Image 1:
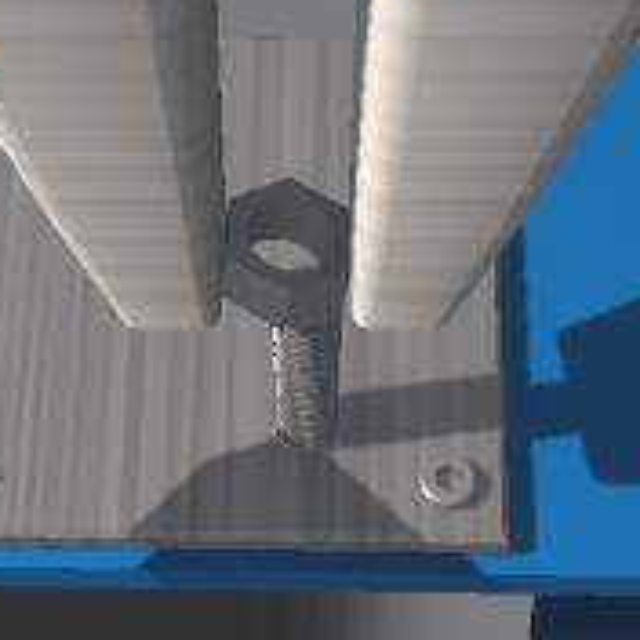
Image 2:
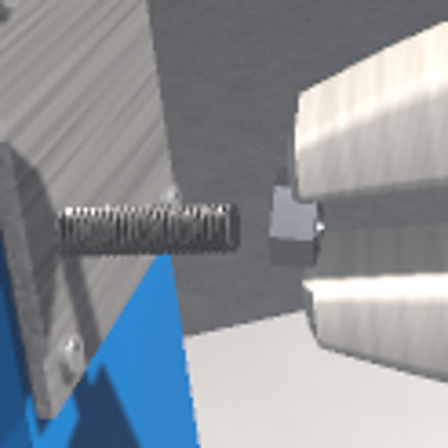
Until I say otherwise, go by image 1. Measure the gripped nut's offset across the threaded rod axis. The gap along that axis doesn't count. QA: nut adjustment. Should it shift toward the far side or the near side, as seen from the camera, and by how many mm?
Far side, 1.8 mm
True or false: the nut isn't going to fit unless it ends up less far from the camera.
False
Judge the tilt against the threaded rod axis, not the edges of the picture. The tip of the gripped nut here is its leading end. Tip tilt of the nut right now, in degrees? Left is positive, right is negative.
+8.9°
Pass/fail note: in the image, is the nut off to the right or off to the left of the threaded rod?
Off to the left
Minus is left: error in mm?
-2.2 mm
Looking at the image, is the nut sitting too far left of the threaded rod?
Yes
